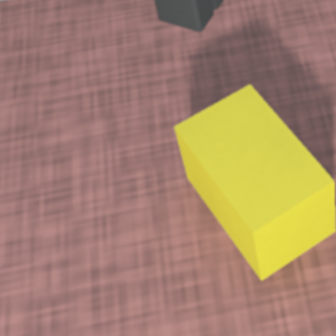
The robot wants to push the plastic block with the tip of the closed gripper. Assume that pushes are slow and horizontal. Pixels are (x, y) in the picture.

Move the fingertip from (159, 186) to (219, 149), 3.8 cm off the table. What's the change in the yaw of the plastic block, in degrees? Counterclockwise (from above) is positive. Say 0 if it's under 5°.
-28

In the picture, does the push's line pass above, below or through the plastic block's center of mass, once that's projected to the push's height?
Above it

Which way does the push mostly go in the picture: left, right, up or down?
right
